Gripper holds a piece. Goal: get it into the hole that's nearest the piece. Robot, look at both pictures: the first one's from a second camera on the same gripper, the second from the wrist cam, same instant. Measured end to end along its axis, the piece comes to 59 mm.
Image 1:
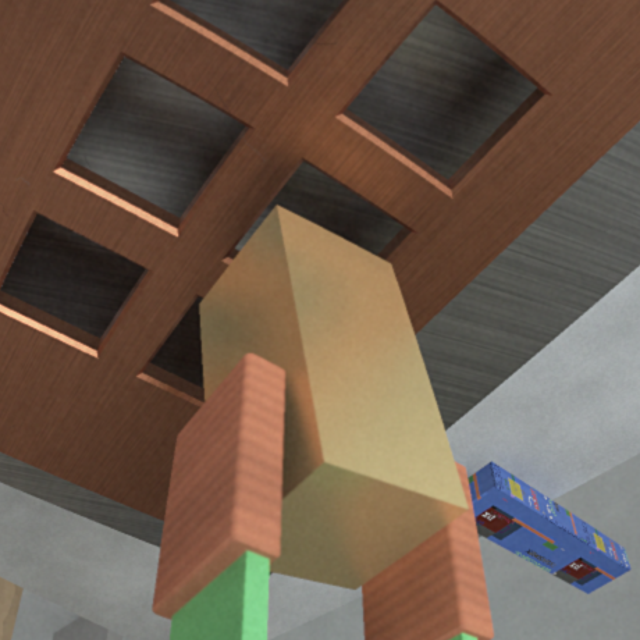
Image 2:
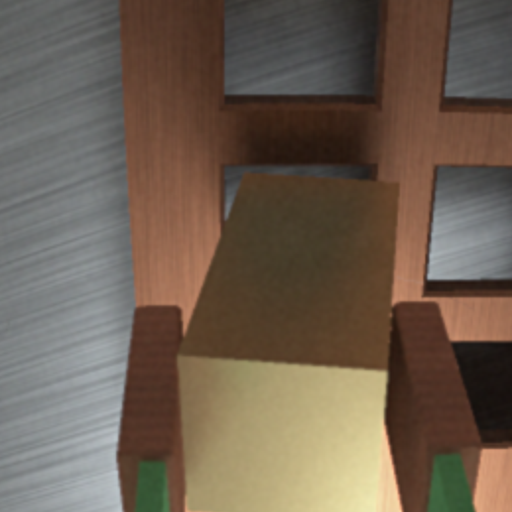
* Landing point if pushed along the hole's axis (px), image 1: (295, 250)
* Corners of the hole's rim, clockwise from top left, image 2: (224, 169), (372, 168), (364, 294), (226, 296)
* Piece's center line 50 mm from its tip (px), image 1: (333, 489)

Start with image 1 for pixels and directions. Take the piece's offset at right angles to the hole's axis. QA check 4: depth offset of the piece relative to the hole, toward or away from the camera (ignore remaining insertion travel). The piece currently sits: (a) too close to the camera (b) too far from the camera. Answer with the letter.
b

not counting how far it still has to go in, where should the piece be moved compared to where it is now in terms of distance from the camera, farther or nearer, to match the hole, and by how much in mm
nearer, 1 mm

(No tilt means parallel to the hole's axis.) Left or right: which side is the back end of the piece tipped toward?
Right
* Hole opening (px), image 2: (297, 233)

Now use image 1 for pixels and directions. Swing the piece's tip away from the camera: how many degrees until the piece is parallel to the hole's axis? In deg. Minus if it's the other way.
6
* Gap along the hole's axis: 12 mm
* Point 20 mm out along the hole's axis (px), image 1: (320, 300)
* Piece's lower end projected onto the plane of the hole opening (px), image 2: (314, 215)
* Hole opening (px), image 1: (319, 245)

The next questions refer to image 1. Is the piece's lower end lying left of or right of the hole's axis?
Left

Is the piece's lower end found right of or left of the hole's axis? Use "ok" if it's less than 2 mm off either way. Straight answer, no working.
Left
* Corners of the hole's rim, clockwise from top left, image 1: (303, 163), (412, 234), (332, 318), (227, 259)
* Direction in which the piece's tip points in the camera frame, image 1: [-0.13, -0.80, 0.58]
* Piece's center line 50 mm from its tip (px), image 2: (287, 409)
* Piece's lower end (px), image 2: (319, 245)
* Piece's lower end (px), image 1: (294, 283)
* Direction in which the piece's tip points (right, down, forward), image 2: [0.06, -0.58, 0.81]

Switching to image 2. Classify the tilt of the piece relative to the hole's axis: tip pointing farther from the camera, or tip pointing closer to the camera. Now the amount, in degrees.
Farther, 2 degrees

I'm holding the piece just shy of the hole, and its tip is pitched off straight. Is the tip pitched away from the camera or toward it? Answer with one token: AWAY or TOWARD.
AWAY
